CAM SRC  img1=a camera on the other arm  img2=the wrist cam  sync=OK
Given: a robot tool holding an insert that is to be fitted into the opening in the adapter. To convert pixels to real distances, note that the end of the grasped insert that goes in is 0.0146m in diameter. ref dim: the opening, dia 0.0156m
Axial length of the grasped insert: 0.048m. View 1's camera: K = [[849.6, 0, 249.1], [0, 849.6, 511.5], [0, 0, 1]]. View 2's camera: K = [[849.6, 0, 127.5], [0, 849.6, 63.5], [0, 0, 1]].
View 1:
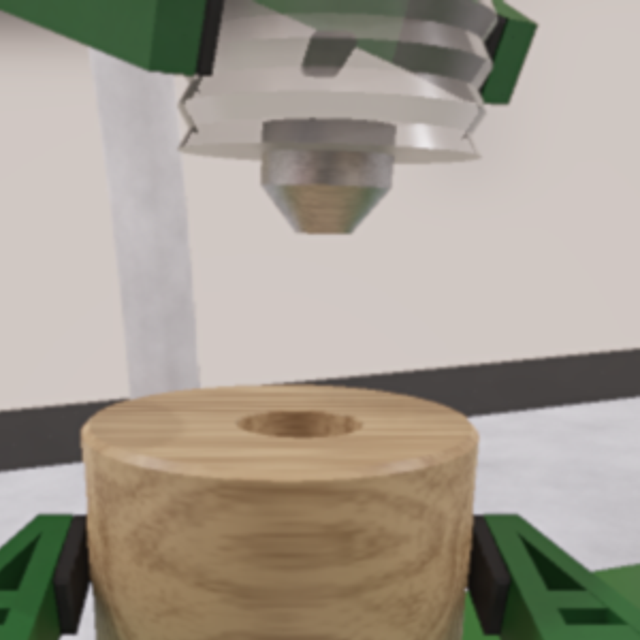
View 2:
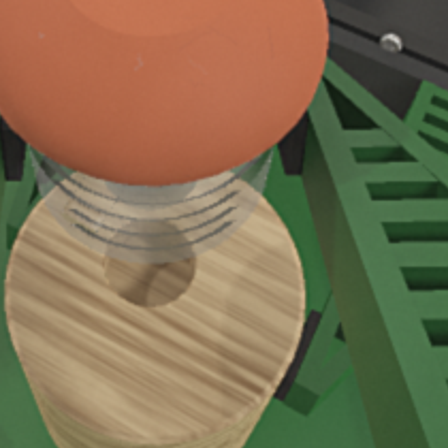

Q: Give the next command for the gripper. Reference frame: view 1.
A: Shift the insert 2.3 mm to the left and 3.2 mm away from the viewer. Then push it straight in.
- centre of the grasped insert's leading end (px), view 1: (323, 234)
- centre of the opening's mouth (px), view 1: (299, 422)
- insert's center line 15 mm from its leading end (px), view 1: (331, 87)
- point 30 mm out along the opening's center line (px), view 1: (304, 164)
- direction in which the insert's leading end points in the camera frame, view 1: [-0.03, 0.94, 0.33]
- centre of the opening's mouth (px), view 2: (149, 261)
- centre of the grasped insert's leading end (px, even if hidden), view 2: (150, 180)
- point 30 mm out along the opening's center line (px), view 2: (153, 181)
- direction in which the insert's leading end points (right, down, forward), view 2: [0.02, 0.58, 0.81]
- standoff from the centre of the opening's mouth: 22.5 mm
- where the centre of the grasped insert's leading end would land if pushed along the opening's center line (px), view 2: (148, 238)
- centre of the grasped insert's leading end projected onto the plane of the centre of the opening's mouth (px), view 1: (318, 428)
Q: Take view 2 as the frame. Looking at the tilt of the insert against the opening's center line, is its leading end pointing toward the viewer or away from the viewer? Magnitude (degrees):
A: toward, 1.3 degrees
